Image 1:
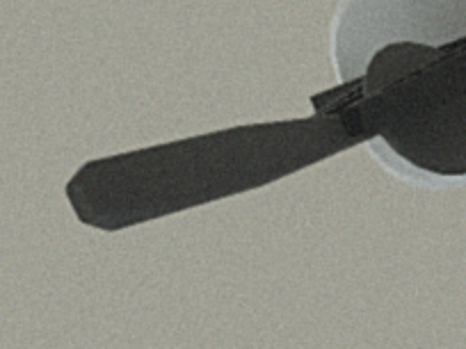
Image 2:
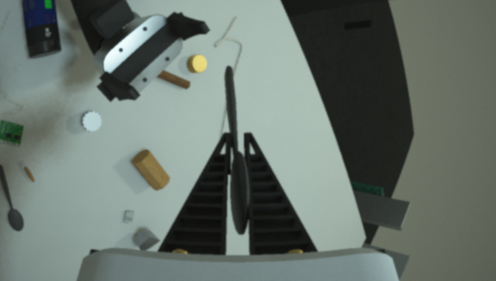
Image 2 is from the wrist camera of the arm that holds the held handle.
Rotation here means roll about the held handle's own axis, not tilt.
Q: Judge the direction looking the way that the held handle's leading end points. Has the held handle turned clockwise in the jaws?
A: yes
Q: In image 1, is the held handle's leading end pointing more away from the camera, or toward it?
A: toward
